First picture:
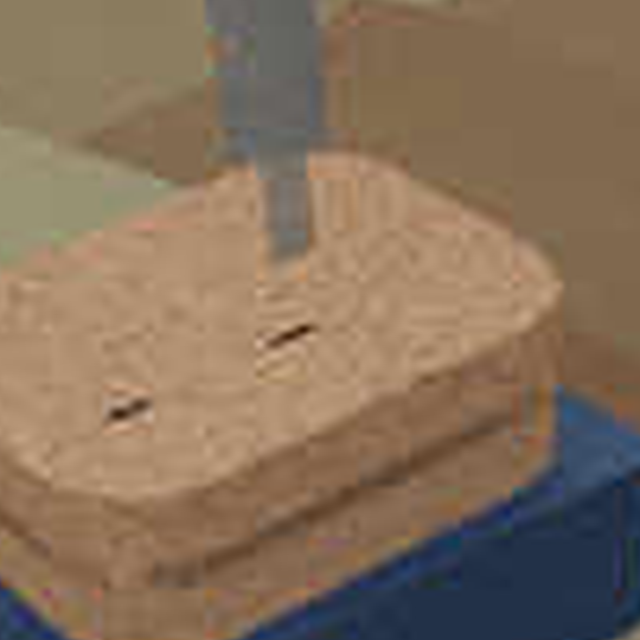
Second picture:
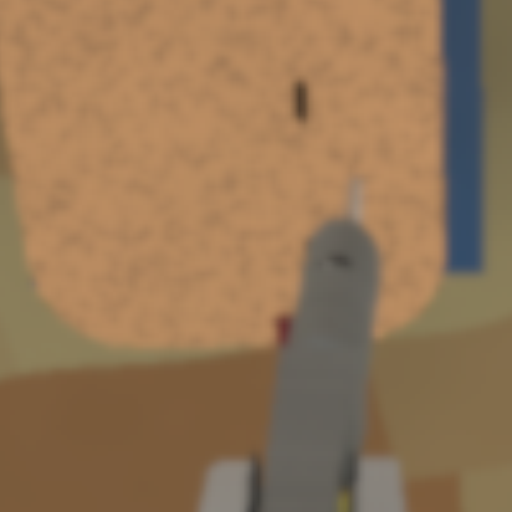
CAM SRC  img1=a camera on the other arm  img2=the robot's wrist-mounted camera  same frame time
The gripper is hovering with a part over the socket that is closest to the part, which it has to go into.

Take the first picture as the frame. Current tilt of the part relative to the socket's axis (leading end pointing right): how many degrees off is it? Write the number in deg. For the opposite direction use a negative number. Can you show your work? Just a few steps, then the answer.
Leading end at (291, 256)
20 mm back along its center line: (266, 36)
If it were straight, that would be at (278, 41)
The difference has a component of 11.1 px left
At about 11.97 px/mm, that's 11.1 / 11.97 = 0.9 mm
Its back end leans asin(0.9 / 20) = 3° that way, so its leading end points right
=> 3
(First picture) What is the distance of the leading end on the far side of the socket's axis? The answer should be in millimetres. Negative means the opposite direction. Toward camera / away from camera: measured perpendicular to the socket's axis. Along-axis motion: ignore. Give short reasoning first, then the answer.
The first picture: leading end at (291, 256), socket at (293, 334)
The second picture: leading end at (355, 195), socket at (300, 100)
Let g be the gap along the axis, d the offset away from the first picture's camera, and s the offset to the right in the first picture
s ≈ 0.3 mm
In the first picture it looks 6.8 mm out along the axis: 0.85 g + 0.52 d = 6.8
In the second picture it looks 5.8 mm across the axis (right is positive): -0.88 d + 0.47 s = 5.8
Solving: g = 11.9 mm, d = -6.4 mm
=> -6.4
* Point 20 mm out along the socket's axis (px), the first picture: (280, 139)
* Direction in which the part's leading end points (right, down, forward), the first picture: [0.12, 0.75, 0.65]
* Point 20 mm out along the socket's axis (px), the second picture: (291, 216)
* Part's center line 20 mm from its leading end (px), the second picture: (333, 326)
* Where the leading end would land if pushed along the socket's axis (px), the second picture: (357, 128)
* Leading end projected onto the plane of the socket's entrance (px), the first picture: (299, 370)
